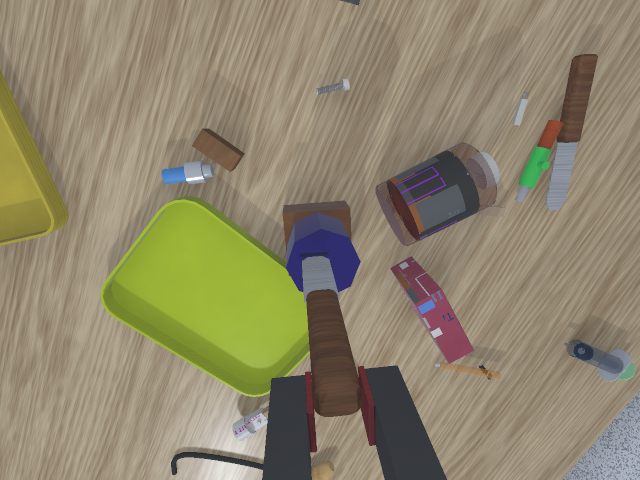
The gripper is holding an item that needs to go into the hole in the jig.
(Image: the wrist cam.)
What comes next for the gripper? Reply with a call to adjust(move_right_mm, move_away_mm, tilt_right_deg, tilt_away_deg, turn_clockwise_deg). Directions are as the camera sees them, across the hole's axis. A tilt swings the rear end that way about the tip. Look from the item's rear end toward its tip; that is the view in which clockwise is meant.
adjust(0.0, 0.0, 0, 0, 0)

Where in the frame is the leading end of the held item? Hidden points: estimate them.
[314, 256]

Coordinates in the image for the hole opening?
[314, 254]

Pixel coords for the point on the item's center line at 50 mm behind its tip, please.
[319, 286]

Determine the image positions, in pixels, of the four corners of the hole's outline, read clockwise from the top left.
[300, 254], [328, 251], [328, 254], [300, 257]

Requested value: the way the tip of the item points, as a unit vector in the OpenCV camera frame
[-0.07, -0.32, 0.95]

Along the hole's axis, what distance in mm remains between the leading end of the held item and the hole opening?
5.2 mm

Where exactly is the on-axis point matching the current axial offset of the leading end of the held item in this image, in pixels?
[314, 256]

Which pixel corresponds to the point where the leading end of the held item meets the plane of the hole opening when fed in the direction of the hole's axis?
[314, 254]

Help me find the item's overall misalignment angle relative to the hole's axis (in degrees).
0°
